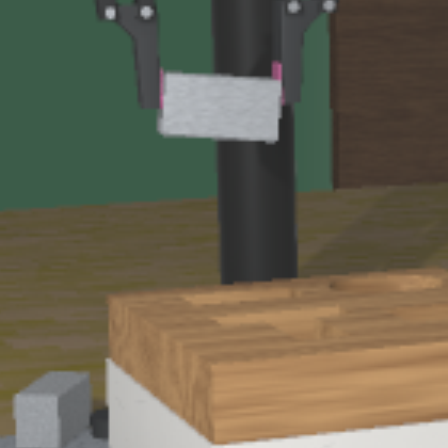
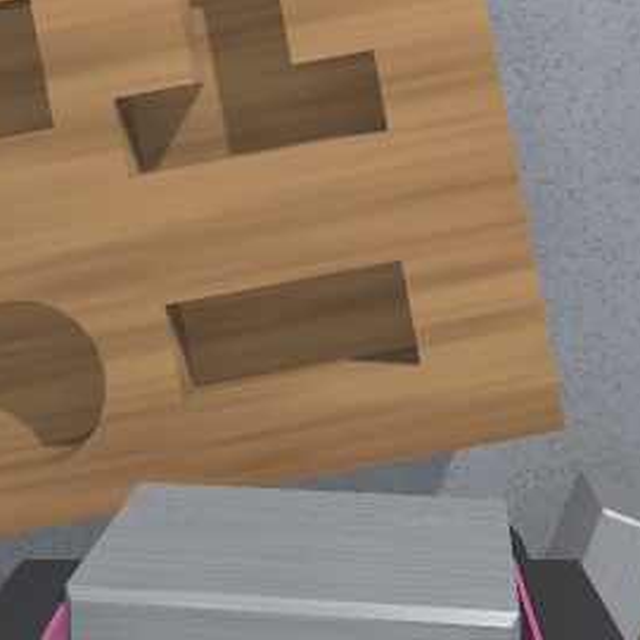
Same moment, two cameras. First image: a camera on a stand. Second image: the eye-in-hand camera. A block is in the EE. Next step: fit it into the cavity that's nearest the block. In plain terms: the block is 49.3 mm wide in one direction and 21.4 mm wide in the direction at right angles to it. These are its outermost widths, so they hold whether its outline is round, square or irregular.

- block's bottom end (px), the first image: x=216, y=137
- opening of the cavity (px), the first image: x=243, y=296
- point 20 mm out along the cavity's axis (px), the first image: x=242, y=249
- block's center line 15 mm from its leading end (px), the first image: x=218, y=102
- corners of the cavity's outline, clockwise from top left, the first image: x=179, y=296, x=290, y=287, x=308, y=295, x=195, y=305
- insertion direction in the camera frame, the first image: [0.04, 0.99, 0.11]
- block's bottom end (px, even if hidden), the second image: x=320, y=566
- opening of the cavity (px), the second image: x=292, y=335
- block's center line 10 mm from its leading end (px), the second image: x=308, y=610
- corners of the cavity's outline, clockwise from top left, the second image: x=164, y=305, x=401, y=260, x=420, y=365, x=184, y=410
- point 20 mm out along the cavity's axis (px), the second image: x=285, y=366
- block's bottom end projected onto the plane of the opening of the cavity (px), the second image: x=332, y=392
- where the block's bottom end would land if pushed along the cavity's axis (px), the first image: x=220, y=292
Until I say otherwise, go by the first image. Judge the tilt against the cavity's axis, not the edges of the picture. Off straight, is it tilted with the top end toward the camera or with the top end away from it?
Top away
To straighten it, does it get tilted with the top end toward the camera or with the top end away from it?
Top toward
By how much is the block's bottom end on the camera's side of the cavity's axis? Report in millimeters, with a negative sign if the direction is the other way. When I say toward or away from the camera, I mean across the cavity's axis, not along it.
-10.6
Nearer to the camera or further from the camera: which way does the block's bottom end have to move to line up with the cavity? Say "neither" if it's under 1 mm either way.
nearer
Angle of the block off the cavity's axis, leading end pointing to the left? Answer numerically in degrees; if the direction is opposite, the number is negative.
+6
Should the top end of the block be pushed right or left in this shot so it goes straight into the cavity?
Left.
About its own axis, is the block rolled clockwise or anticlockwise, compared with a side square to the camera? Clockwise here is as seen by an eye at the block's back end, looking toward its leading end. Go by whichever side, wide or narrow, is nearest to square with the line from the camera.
anticlockwise
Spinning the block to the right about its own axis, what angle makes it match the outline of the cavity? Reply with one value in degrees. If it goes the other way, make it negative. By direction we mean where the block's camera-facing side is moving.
+11
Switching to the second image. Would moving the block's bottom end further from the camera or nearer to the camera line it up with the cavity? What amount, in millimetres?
nearer, 10.5 mm
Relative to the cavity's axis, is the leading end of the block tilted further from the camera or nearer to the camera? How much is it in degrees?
nearer, 2°
